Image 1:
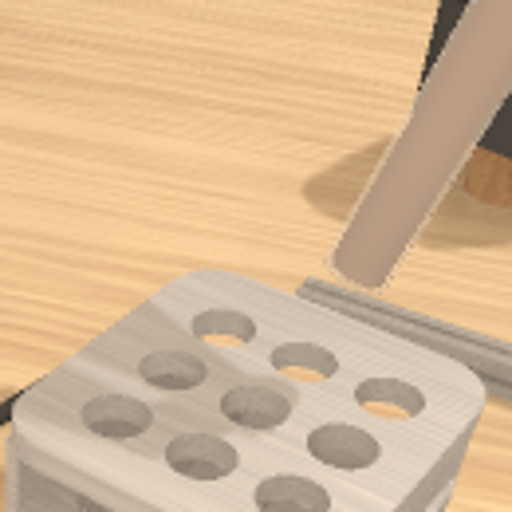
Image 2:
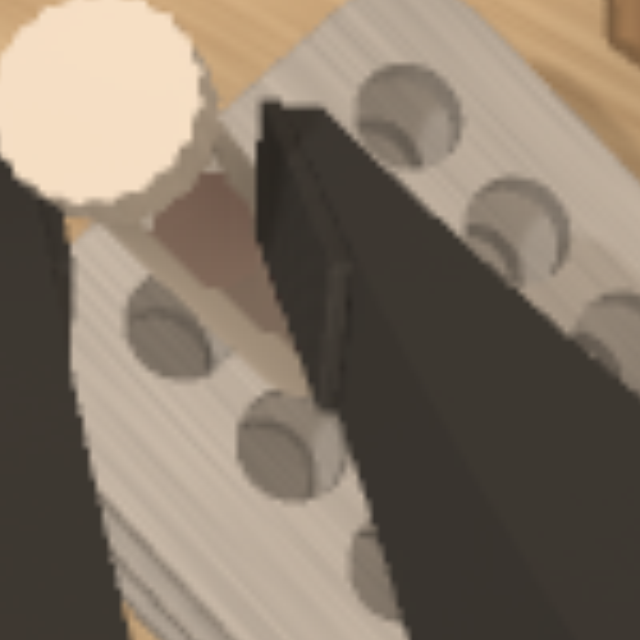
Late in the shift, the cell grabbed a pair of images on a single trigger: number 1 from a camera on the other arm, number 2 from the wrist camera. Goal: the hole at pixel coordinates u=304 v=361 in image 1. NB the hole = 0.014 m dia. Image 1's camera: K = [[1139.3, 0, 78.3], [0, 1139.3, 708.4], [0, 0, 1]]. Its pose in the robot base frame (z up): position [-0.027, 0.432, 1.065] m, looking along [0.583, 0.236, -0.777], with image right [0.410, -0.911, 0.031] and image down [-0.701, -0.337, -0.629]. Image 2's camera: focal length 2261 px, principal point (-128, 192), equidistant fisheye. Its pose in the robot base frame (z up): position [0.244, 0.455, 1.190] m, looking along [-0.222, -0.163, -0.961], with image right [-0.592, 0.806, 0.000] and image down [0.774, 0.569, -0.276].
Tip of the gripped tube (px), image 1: (352, 277)
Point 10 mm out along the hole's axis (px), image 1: (313, 318)
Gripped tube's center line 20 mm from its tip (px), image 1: (413, 175)
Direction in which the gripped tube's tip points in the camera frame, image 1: [-0.37, 0.64, 0.67]
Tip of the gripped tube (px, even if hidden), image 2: (306, 340)
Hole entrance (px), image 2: (293, 443)
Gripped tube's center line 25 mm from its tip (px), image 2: (263, 290)
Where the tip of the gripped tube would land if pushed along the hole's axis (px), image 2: (271, 381)
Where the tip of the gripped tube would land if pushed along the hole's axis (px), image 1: (328, 382)

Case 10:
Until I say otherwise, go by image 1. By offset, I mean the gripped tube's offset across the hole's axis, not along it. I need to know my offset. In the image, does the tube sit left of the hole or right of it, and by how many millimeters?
Right of it, 5.6 mm

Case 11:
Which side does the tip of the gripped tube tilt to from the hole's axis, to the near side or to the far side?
Near side

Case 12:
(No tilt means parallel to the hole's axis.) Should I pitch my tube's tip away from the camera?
Yes.

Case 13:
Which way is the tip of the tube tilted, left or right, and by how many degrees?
Left, 18 degrees

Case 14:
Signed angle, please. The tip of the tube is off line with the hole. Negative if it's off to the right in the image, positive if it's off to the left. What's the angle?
18°

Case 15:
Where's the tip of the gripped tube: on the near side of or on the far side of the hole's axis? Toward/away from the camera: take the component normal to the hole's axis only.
Near side

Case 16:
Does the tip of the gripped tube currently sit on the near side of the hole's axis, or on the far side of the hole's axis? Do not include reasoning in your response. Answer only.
Near side

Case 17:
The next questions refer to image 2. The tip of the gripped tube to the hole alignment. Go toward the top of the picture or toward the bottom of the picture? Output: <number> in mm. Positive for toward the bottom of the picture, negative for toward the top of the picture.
+7.6

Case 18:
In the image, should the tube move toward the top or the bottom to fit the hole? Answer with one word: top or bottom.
bottom
